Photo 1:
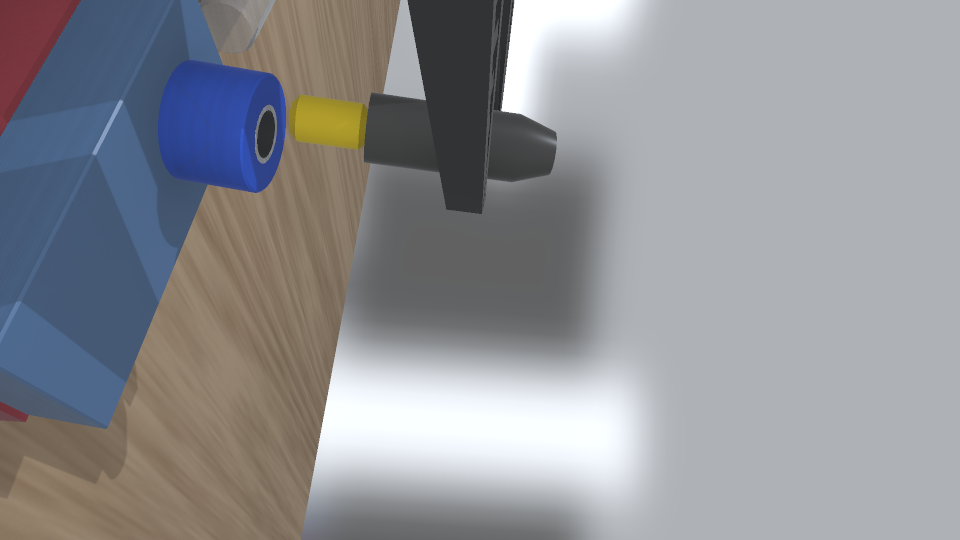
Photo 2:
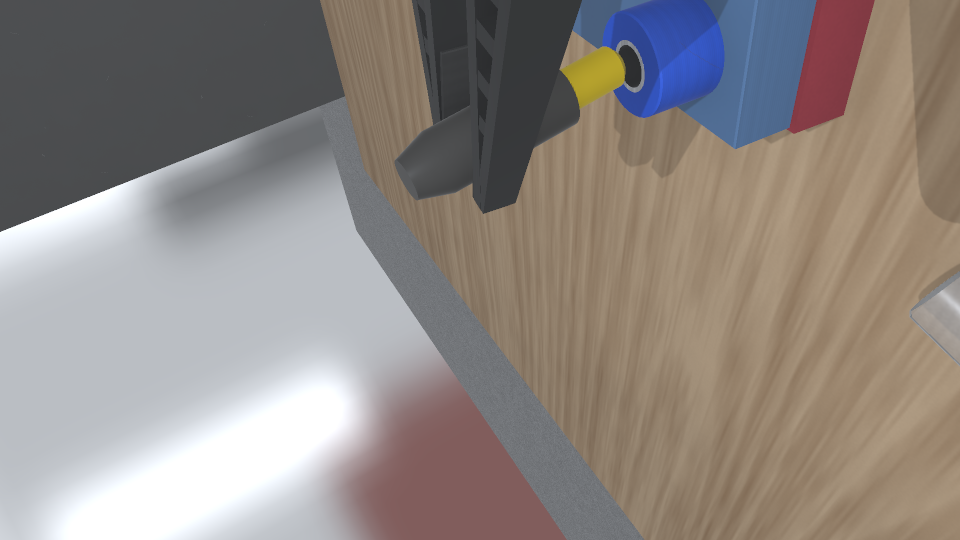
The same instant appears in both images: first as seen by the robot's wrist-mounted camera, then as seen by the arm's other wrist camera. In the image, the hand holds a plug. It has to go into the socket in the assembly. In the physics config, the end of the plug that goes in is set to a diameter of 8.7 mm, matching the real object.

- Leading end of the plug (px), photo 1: (292,117)
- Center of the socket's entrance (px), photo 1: (266,134)
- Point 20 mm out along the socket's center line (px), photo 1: (370,152)
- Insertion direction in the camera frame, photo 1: [-0.98, -0.18, 0.02]
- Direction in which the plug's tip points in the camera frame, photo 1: [-0.99, -0.12, -0.12]
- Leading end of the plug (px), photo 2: (615,63)
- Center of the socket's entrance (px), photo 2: (629,66)
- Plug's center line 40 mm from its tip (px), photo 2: (448,156)
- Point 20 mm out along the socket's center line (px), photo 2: (544,96)
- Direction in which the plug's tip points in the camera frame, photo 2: [0.84, -0.50, 0.22]
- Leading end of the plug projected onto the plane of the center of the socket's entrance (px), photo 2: (636,56)
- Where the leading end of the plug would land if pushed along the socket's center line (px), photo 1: (266,112)

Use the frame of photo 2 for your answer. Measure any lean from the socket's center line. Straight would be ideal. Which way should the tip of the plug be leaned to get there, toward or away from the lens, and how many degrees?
Toward the lens, 2°

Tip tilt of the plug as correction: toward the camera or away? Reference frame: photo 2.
As correction, the tip should be tilted 2° toward the camera.

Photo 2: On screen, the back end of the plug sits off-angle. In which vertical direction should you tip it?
Up

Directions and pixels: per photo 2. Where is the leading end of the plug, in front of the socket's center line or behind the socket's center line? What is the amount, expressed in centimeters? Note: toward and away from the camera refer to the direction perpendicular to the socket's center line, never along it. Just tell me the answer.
In front, 0.39 cm

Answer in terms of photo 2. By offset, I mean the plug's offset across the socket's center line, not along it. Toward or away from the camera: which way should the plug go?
Away from the camera

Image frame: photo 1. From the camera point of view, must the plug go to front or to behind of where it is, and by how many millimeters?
To behind, 1.3 mm

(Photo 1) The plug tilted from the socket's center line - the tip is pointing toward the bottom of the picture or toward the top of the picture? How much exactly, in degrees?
Down, 2 degrees

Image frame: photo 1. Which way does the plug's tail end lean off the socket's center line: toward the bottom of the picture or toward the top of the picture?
Up
